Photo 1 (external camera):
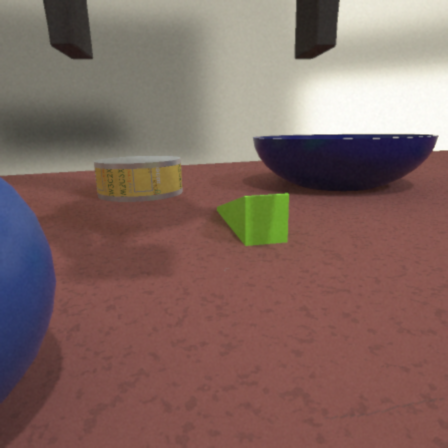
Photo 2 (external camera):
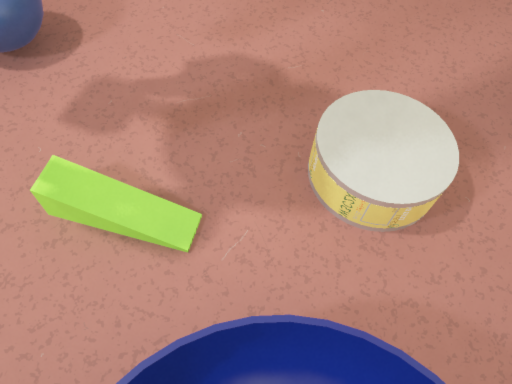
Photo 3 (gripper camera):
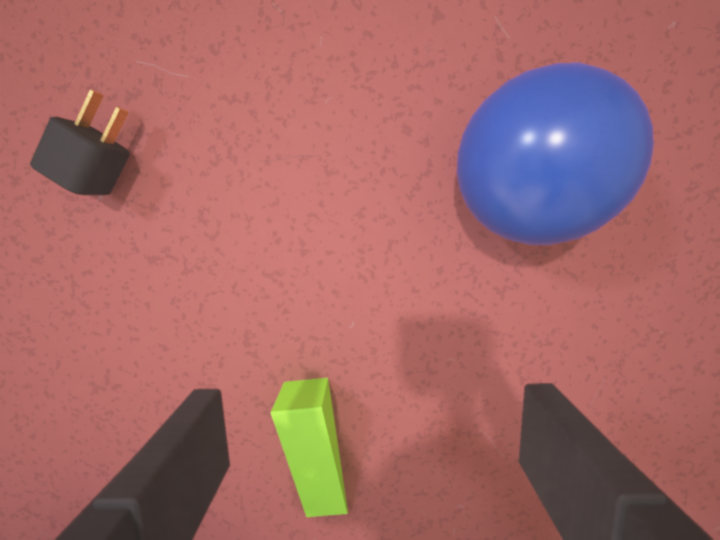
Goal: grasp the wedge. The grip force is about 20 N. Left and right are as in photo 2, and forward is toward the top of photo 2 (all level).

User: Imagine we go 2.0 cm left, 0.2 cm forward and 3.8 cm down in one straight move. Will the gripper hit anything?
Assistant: No.
